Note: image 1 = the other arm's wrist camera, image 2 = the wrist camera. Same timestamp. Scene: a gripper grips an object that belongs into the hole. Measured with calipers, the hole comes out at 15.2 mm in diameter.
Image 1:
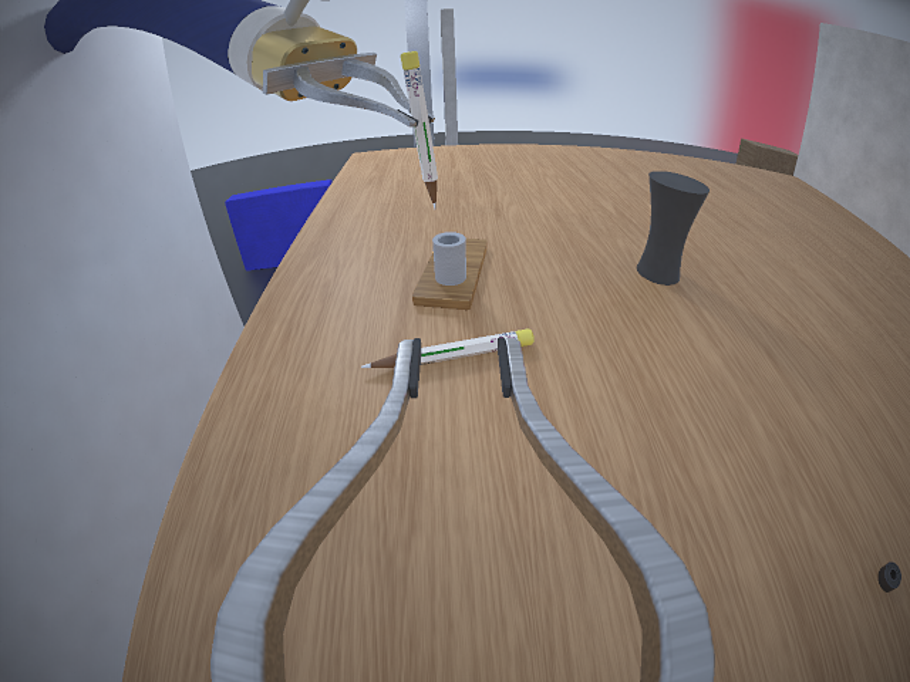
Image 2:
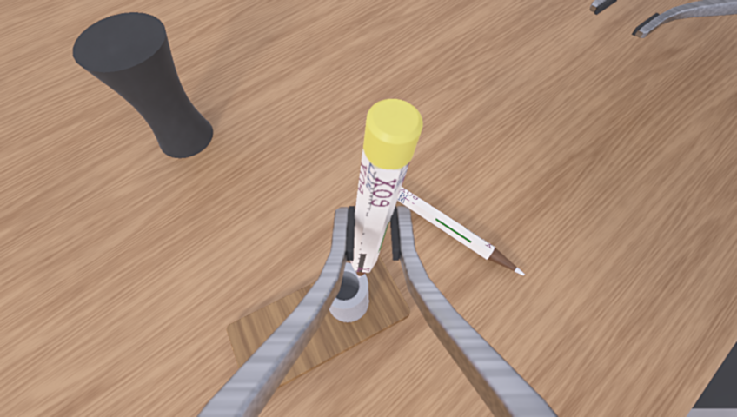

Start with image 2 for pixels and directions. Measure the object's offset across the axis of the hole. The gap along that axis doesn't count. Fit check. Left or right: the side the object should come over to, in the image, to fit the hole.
Left

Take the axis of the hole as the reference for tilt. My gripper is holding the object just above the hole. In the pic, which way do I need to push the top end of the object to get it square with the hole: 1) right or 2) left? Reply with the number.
2

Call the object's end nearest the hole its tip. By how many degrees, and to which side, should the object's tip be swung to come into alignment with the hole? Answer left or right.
5 degrees, right

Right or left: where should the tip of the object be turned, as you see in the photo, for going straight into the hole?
right

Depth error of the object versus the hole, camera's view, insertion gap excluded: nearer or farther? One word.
nearer

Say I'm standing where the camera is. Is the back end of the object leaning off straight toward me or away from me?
Toward
